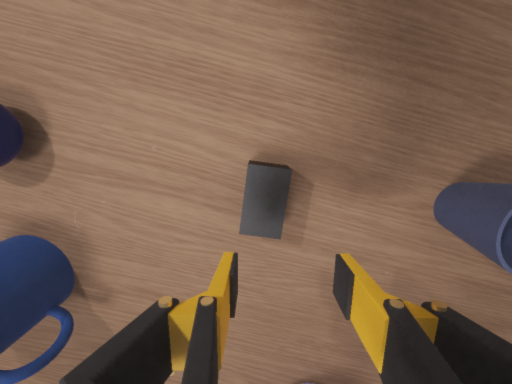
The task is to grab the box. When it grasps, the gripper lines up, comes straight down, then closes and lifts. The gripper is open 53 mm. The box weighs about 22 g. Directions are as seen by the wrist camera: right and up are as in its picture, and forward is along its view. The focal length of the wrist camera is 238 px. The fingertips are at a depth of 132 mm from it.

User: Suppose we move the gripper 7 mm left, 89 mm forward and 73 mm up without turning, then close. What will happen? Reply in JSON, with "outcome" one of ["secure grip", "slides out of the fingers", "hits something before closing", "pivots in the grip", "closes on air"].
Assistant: {"outcome": "secure grip"}

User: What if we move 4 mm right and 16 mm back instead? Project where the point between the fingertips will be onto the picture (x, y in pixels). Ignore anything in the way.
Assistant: [297, 284]

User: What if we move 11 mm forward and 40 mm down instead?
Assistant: [283, 333]

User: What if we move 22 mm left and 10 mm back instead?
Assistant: [244, 279]

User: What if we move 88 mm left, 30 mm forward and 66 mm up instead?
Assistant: [150, 160]

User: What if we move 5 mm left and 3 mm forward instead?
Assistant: [275, 270]

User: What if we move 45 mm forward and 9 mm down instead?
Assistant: [278, 264]

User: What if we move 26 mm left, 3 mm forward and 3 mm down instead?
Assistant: [239, 276]
